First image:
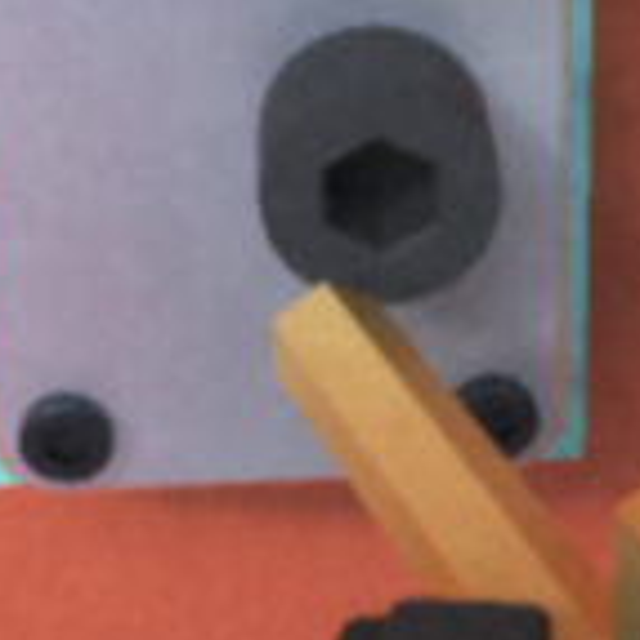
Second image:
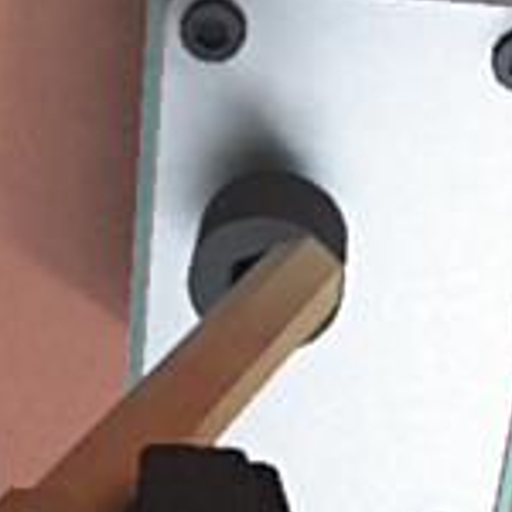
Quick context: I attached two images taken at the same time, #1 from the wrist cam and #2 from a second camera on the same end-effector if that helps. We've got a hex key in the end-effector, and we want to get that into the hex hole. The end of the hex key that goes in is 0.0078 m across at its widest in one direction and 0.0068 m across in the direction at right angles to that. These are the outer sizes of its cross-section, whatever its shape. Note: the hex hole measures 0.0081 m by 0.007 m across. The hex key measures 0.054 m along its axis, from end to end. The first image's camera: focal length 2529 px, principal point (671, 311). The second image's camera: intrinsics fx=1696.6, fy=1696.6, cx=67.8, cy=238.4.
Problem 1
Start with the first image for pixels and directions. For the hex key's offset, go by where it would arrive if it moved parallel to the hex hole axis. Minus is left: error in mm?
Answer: -4.2 mm
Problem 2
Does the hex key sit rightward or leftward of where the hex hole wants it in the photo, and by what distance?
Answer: Leftward, 4.2 mm
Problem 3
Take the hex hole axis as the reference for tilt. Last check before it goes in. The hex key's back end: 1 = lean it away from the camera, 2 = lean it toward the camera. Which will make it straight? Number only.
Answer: 2
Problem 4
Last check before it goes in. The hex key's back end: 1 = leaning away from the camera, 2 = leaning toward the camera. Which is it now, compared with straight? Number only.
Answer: 1
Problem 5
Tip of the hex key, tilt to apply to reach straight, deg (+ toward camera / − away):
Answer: -2°
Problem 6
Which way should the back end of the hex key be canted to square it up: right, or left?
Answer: It should be canted left.
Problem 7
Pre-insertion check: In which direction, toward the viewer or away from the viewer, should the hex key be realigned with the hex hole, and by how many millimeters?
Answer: Toward the viewer, 5.8 mm
